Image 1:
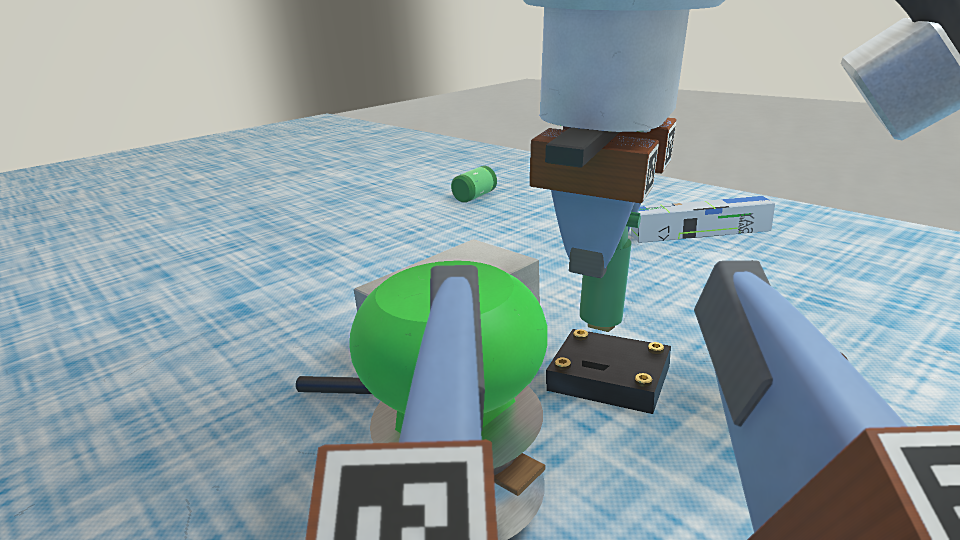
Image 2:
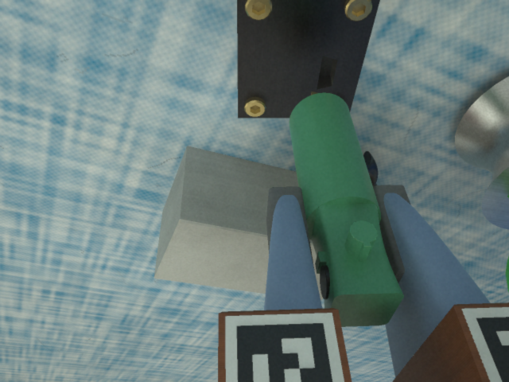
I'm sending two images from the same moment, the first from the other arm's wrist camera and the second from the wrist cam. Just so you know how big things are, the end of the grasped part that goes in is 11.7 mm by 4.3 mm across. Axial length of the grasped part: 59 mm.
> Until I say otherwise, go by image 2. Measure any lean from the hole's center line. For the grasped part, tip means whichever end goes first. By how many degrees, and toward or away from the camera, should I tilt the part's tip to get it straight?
4 degrees, toward the camera.
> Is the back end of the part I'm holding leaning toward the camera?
Yes.
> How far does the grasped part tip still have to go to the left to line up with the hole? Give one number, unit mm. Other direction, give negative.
-4.7
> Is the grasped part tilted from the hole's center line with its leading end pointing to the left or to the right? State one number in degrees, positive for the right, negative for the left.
-2
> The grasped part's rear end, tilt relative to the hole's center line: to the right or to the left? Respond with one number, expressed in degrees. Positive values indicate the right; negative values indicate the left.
2
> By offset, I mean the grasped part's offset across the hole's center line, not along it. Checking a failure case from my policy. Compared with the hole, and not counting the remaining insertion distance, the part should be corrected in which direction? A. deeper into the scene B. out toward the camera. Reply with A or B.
A
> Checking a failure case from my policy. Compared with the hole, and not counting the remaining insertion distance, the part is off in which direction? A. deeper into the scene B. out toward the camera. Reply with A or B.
B
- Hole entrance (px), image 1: (594, 365)
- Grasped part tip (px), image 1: (599, 327)
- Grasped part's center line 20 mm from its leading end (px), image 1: (603, 285)
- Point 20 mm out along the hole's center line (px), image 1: (595, 324)
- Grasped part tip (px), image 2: (316, 108)
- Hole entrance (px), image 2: (327, 73)
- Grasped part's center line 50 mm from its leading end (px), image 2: (352, 267)
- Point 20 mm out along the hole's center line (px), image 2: (336, 120)
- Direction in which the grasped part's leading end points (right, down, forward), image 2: [-0.05, -0.75, 0.66]
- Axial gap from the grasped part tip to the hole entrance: 15.8 mm
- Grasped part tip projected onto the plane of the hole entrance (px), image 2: (310, 71)
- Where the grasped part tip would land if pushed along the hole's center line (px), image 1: (598, 359)
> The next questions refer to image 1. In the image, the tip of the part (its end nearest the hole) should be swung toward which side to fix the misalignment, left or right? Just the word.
right
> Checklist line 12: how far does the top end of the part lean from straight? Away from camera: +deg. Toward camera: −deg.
-2°
